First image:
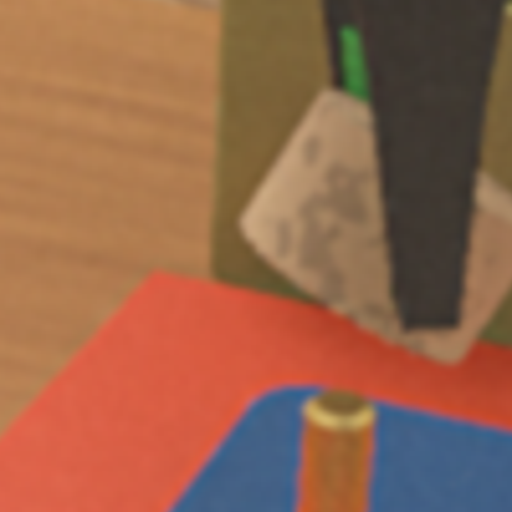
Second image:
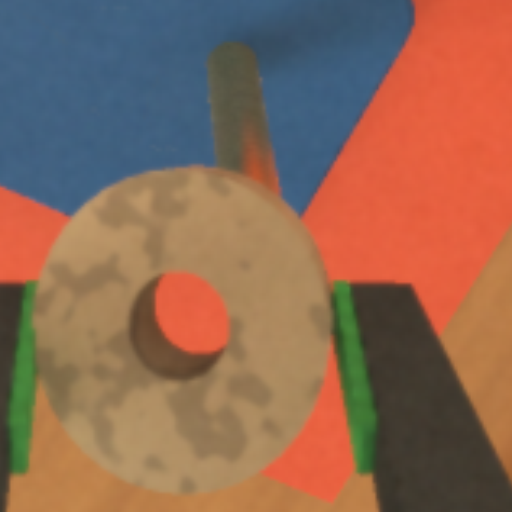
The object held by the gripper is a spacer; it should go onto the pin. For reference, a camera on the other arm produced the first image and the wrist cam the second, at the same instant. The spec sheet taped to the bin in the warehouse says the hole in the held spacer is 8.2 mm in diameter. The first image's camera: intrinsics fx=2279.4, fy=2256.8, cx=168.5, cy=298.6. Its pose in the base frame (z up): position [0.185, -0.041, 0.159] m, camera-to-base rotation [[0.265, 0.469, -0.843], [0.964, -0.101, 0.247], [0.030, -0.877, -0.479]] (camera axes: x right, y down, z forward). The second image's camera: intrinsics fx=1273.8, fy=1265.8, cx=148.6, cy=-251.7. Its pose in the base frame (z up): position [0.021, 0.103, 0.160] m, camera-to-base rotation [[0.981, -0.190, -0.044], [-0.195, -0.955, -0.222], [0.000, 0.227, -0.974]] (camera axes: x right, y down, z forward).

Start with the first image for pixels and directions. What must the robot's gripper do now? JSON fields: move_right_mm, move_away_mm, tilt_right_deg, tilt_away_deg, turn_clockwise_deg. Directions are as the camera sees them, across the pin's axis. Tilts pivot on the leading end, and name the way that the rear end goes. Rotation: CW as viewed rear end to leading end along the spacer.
{"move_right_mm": 0.0, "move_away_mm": -6.2, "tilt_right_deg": -28, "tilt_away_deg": -16, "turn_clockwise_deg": 0}

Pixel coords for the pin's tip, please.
(341, 402)

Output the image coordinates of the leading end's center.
(350, 290)

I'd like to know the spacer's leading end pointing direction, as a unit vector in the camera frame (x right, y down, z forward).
[-0.51, 0.82, 0.24]

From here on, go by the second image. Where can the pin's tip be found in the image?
(258, 257)

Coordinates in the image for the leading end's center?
(199, 304)

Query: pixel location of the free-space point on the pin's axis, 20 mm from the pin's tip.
(278, 405)

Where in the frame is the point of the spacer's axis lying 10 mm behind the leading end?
(185, 318)

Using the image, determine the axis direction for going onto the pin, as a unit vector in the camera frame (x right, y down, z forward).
[0.00, -0.23, 0.97]

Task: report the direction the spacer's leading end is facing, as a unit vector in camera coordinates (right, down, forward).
[0.15, 0.29, 0.94]

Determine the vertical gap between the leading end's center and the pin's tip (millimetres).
9 mm

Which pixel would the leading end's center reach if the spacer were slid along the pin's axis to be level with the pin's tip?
(195, 247)

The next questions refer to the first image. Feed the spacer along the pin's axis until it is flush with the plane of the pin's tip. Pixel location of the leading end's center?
(344, 369)
